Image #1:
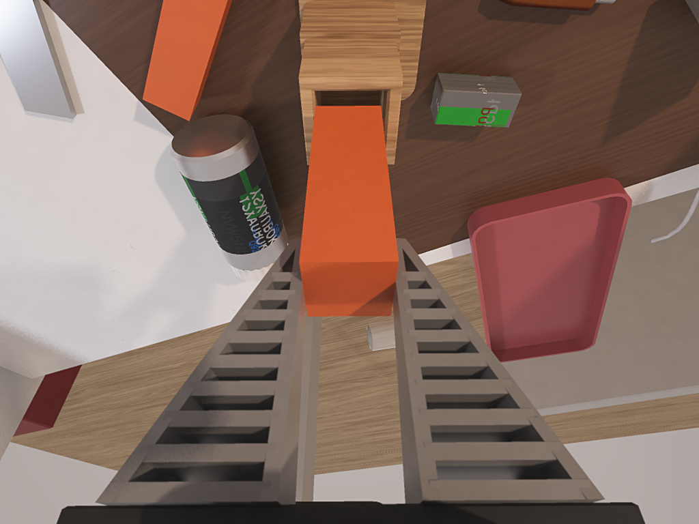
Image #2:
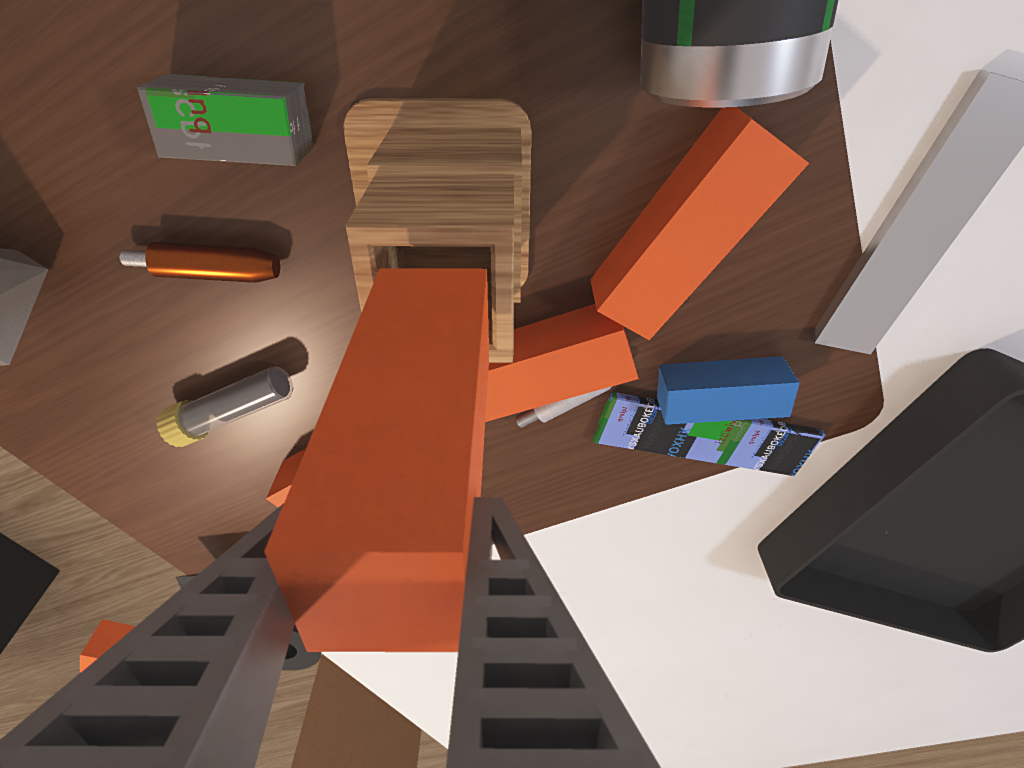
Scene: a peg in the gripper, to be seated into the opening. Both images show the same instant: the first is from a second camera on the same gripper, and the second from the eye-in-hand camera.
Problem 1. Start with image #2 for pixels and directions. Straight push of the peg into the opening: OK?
Yes. It's lined up and straight, so guide it straight in.
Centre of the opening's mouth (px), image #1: [350, 125]
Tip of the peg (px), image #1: [348, 135]
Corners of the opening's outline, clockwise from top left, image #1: [314, 92], [387, 91], [383, 154], [318, 155]
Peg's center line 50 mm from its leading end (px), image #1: [348, 234]
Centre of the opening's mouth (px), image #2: [436, 300]
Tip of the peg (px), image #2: [437, 314]
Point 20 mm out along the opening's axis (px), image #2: [425, 350]
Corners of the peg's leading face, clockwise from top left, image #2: [379, 268], [486, 268], [489, 356], [392, 356]
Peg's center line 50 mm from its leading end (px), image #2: [401, 488]
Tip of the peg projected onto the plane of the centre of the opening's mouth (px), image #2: [440, 300]
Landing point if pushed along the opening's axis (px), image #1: [348, 125]
